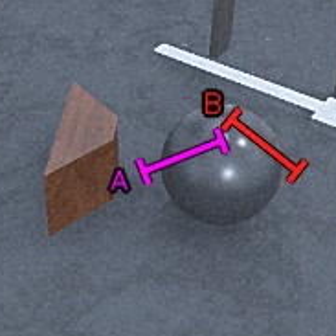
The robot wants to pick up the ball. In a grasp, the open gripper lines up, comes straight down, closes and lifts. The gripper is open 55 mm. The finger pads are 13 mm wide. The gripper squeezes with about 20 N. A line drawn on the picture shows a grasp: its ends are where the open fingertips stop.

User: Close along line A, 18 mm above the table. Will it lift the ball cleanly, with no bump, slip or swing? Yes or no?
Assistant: No
